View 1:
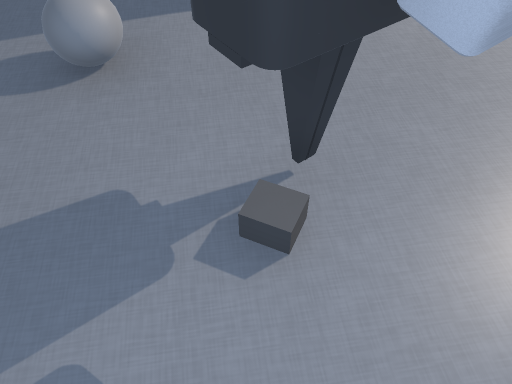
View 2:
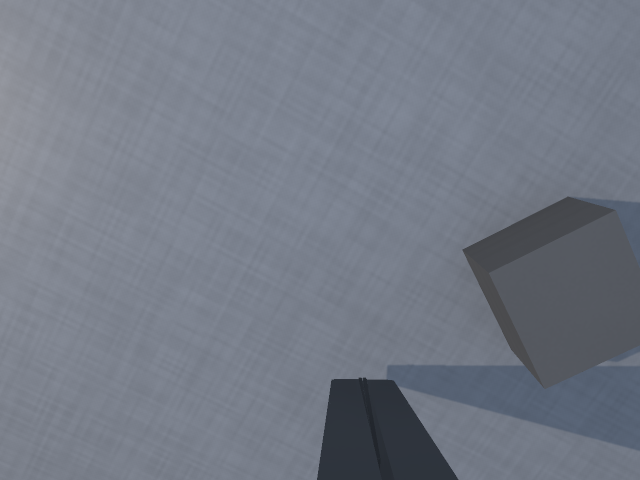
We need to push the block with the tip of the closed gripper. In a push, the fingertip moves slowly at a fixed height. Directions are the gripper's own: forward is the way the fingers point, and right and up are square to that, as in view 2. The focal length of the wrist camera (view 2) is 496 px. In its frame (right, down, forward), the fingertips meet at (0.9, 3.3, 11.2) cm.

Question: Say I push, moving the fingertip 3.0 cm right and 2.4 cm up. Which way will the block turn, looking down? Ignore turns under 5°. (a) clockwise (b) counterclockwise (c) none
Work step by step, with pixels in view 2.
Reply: The push goes from (361, 386) to (505, 285).
In view 2, it goes mostly right.
The center of mass is at (556, 288).
The push's line passes above the center of mass.
Pushing right, above the center of mass, turns it clockwise.
Answer: a

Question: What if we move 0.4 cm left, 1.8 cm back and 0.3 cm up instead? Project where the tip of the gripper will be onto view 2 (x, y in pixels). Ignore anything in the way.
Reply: (347, 420)

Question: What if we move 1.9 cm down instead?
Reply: (359, 460)
